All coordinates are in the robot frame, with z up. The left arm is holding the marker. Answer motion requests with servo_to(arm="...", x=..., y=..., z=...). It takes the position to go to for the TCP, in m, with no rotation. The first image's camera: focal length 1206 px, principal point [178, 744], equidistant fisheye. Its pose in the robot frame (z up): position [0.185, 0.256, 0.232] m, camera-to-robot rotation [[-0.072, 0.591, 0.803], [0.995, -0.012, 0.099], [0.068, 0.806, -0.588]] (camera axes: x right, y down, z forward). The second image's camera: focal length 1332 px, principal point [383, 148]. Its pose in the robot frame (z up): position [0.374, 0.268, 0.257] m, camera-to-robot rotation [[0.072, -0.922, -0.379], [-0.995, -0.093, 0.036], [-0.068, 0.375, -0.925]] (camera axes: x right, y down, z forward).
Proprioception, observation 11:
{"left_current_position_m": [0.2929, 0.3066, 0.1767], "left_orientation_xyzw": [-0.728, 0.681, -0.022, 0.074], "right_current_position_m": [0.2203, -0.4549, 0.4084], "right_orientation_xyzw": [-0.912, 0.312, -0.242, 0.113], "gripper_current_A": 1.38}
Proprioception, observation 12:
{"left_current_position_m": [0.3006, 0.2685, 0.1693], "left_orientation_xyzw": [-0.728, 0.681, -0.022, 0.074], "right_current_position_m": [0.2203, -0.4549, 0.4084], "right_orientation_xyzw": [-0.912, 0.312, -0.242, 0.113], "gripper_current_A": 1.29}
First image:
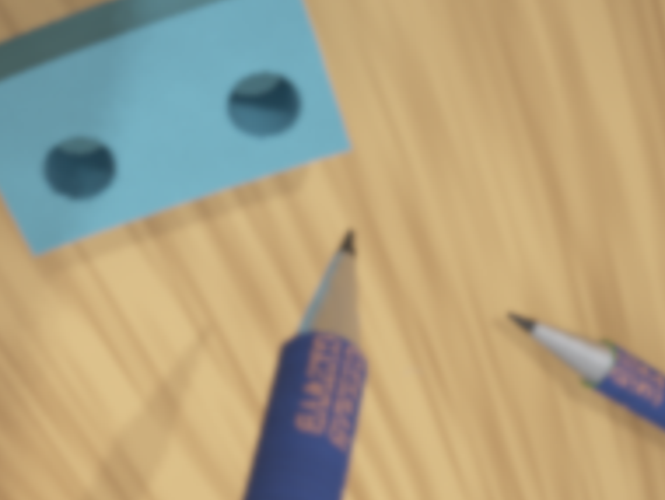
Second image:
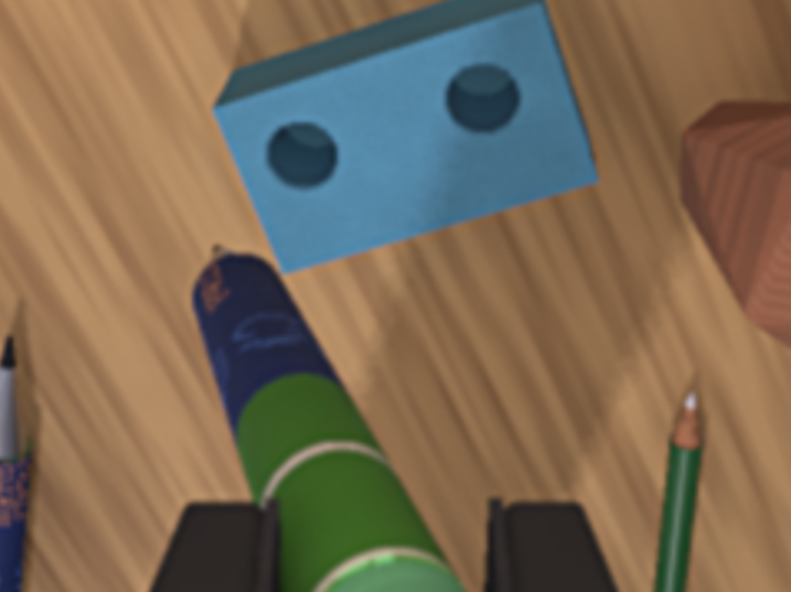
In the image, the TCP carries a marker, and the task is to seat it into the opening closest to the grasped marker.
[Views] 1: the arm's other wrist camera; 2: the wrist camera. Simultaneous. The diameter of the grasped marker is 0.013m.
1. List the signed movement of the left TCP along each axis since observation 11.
[0.0077, -0.0381, -0.0074]

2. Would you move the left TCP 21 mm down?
servo_to(arm="left", x=0.3006, y=0.2685, z=0.1483)
